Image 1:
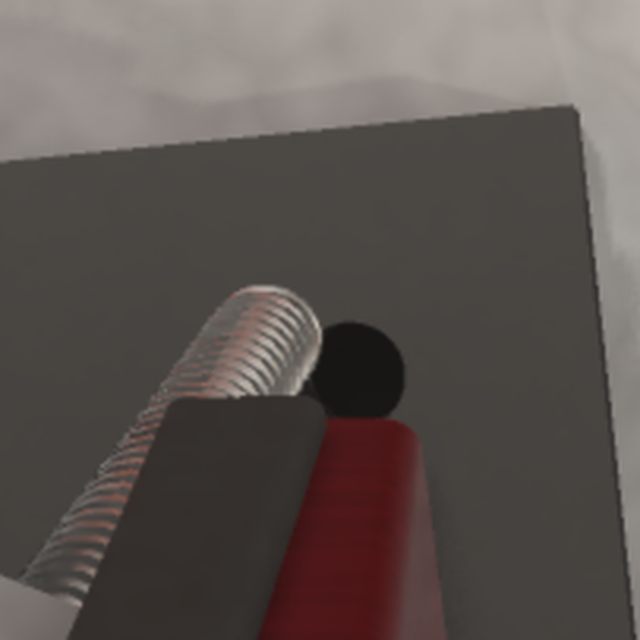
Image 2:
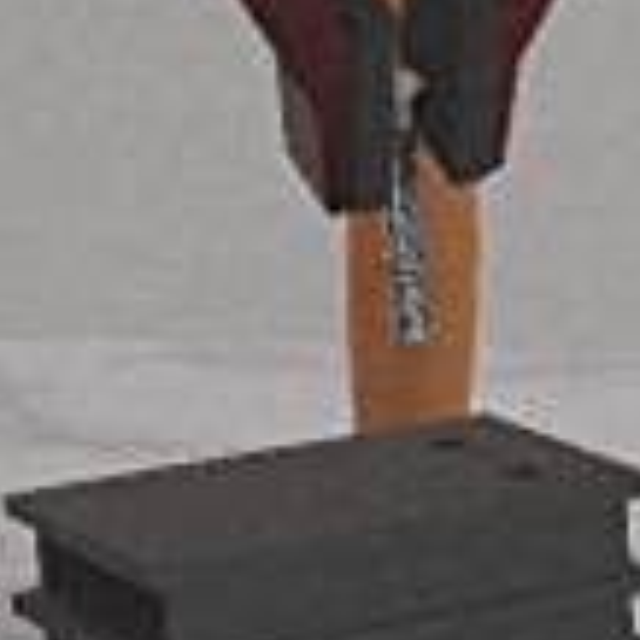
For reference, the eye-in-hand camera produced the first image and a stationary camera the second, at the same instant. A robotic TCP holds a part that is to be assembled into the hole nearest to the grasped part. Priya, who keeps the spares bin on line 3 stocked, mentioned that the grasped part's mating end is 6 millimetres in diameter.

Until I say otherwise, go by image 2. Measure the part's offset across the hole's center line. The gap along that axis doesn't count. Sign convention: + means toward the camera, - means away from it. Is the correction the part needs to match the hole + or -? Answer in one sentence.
The correction is +.
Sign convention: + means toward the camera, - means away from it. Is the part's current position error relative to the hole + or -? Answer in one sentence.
The error is -.
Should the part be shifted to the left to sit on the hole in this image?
No
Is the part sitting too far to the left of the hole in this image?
Yes
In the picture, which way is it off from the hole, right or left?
left
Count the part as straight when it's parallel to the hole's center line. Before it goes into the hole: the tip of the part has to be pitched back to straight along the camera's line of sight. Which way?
Toward the lens
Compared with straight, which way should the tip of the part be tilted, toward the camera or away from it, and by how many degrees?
Toward the camera, 22°
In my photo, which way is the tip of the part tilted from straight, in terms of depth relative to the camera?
Away from the camera
